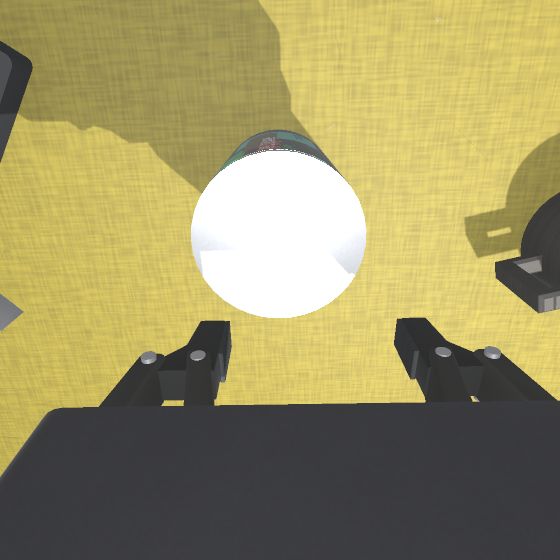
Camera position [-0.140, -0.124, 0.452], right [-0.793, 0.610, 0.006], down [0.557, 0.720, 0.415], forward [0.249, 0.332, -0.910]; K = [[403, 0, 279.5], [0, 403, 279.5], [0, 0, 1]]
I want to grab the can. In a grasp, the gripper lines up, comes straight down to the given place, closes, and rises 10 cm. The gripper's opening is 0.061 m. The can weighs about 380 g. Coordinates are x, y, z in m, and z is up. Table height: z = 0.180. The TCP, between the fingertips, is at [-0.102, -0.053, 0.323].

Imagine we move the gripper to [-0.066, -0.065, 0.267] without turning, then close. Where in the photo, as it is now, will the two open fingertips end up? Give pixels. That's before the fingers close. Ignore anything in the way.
[173, 294] and [292, 292]

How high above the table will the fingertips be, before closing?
0.087 m

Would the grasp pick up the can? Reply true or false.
false
